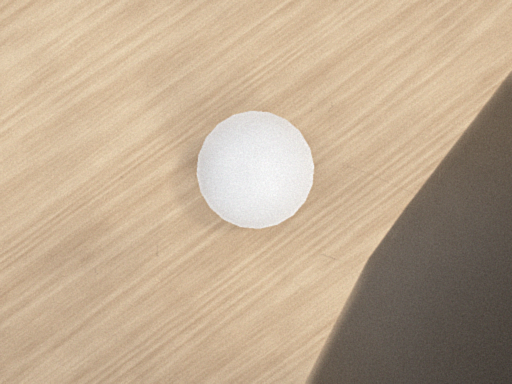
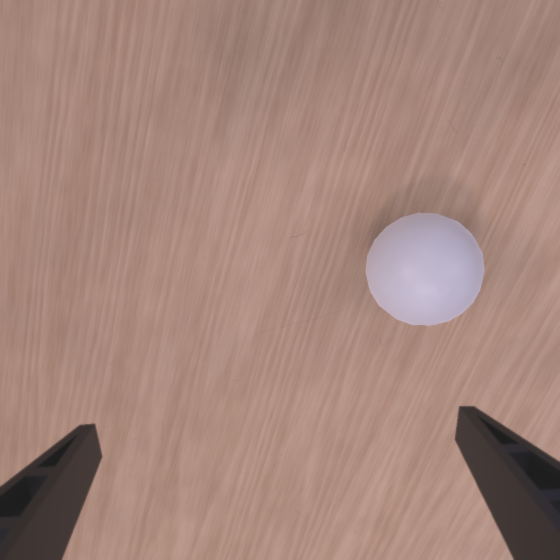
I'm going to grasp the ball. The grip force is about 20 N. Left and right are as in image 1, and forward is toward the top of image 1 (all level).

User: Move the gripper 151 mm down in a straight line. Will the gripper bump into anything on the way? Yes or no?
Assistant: Yes
